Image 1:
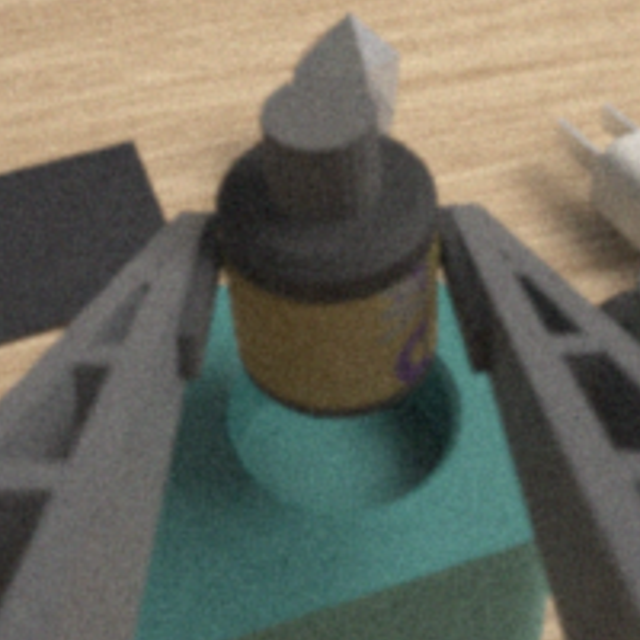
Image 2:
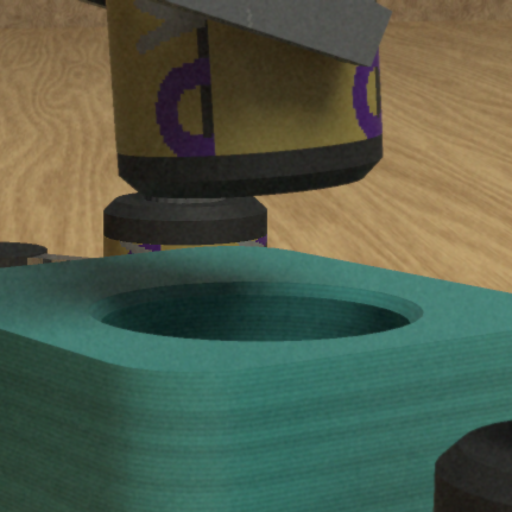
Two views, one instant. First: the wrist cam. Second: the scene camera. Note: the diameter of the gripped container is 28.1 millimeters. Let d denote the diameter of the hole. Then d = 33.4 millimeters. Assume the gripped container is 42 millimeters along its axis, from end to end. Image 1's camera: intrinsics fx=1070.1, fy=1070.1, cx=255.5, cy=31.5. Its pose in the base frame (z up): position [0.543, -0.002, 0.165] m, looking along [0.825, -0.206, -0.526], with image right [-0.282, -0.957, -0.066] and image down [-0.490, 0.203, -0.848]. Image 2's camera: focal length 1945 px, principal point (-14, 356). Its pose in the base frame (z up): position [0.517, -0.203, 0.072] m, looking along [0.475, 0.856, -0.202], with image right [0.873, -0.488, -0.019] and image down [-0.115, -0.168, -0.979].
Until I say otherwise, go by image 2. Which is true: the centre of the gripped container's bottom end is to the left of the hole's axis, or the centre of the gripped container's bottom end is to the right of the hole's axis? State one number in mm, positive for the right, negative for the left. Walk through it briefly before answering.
Lower end at (250, 183), hole at (254, 309)
Gap along the axis ≈ 13.7 mm
Pushed straight in, it lands at (249, 309)
Its miss has a component of 4.6 px to the left
Scale that way ≈ 9.27 px/mm
Offset = 4.6 / 9.27 = 0.5 mm
Answer: -0.5
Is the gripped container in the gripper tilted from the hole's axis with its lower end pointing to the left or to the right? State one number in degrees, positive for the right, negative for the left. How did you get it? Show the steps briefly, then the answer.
Lower end at (250, 183)
10 mm back along its center line: (245, 90)
If it were straight, that would be at (251, 89)
The difference has a component of 6.1 px to the left
At about 9.48 px/mm, that's 6.1 / 9.48 = 0.6 mm
Its rear end leans asin(0.6 / 10) = 3° that way, so its lower end points to the right
Answer: +3
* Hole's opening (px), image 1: (339, 403)
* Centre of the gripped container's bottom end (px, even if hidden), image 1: (337, 341)
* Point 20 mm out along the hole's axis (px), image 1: (335, 307)
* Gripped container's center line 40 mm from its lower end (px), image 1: (319, 125)
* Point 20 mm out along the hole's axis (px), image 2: (255, 124)
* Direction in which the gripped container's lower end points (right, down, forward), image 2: [0.08, 0.98, 0.19]
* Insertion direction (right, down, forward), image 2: [0.02, 0.98, 0.20]
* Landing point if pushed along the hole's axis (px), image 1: (339, 406)
